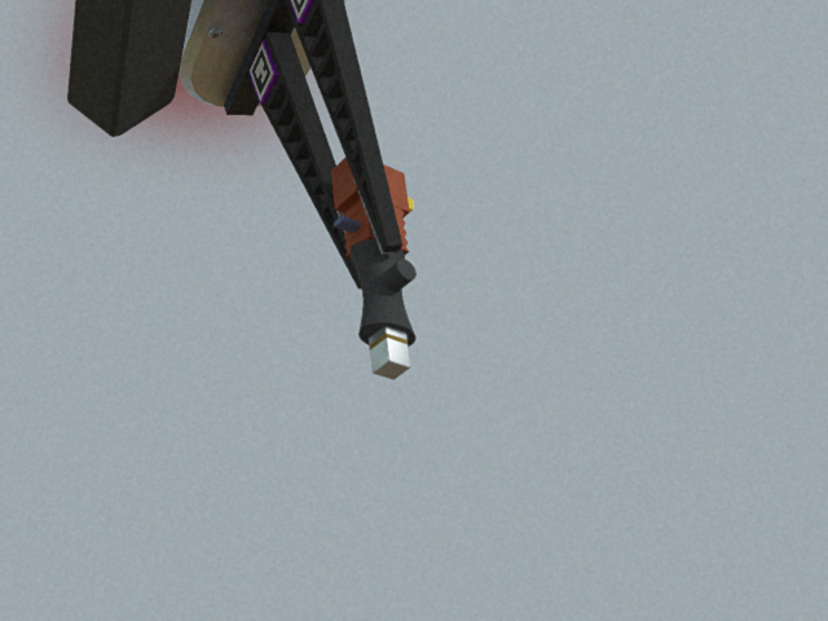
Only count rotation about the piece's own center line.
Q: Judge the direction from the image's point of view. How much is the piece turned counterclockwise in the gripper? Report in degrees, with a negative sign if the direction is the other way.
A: -15.2
